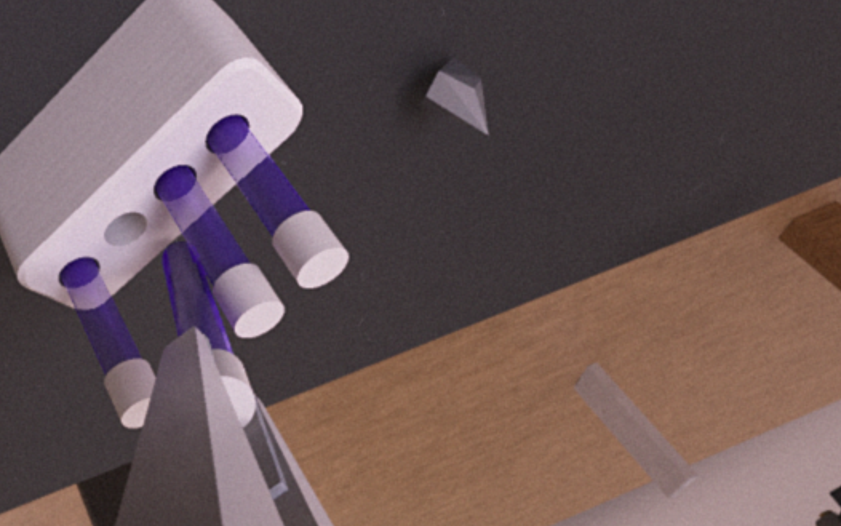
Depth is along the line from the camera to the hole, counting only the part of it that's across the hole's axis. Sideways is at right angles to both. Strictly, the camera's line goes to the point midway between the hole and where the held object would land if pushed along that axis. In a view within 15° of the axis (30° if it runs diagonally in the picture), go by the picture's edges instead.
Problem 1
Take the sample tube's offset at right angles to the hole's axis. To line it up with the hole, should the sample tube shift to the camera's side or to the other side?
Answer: the camera's side
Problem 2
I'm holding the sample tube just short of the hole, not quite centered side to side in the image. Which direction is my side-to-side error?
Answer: Rightward.
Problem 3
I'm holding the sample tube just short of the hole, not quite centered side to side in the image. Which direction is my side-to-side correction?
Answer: Leftward.
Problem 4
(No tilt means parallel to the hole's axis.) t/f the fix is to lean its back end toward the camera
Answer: false
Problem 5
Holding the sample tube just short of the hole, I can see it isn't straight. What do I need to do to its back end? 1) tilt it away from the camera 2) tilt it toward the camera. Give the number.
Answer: 1
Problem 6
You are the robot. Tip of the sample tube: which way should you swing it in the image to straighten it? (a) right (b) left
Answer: b
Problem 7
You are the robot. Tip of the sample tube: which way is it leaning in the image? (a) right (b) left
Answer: a
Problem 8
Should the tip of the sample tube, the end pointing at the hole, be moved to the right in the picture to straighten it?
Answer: No
